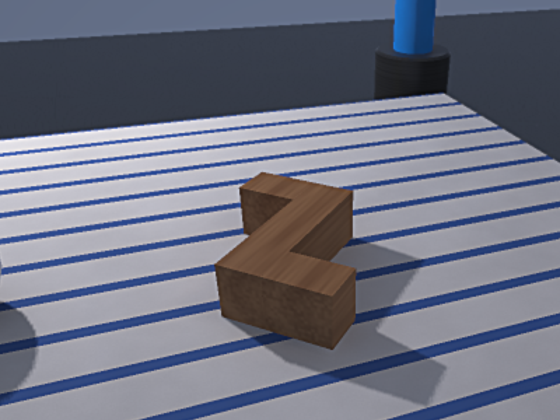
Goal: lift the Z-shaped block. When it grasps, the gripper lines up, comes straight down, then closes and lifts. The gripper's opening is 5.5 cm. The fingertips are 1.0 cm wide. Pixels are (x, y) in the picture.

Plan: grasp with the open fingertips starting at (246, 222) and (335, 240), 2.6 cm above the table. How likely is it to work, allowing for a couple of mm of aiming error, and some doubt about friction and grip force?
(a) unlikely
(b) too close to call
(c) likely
c
